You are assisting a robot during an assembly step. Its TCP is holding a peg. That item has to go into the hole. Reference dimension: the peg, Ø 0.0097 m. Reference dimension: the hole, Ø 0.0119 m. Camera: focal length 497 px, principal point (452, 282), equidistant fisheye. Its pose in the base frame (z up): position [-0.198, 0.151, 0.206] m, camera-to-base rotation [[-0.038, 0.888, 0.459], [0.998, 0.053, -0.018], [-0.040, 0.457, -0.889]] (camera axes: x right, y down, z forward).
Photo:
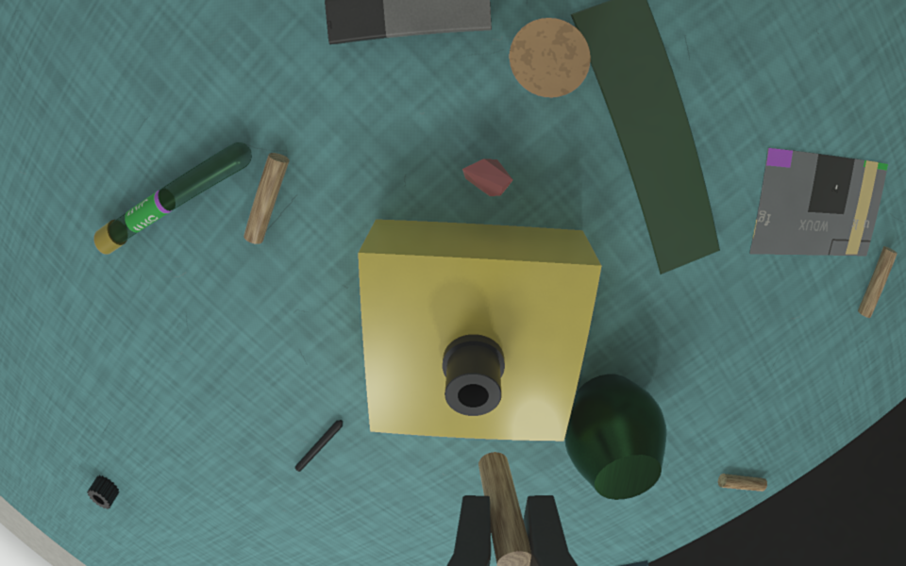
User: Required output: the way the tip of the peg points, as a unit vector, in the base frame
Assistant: [0.13, -0.11, -0.99]

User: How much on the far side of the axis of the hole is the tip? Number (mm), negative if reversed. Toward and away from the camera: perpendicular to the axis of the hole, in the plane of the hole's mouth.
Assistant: 0.8

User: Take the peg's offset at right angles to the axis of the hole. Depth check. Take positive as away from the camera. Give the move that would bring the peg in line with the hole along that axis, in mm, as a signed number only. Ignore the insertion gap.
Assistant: -0.8

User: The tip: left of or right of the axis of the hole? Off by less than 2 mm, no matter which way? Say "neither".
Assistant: Right

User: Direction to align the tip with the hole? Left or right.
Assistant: Left

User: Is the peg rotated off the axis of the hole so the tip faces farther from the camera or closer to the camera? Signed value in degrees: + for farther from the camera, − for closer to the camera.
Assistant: 7

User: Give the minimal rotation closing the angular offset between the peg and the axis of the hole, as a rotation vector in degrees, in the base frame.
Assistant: [6, 7, 0]

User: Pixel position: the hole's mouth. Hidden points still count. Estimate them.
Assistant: (473, 395)

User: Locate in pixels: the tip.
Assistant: (493, 463)

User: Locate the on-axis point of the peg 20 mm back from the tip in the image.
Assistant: (502, 505)

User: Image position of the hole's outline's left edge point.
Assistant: (457, 396)

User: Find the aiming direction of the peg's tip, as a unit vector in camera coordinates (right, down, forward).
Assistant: [-0.08, -0.35, 0.94]

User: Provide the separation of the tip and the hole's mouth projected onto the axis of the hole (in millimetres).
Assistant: 34.0

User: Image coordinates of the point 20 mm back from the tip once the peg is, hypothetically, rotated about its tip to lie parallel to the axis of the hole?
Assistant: (494, 511)

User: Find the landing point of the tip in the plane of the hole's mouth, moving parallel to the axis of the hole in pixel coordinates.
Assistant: (491, 397)

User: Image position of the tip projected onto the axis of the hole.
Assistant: (472, 461)

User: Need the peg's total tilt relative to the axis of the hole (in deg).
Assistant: 10
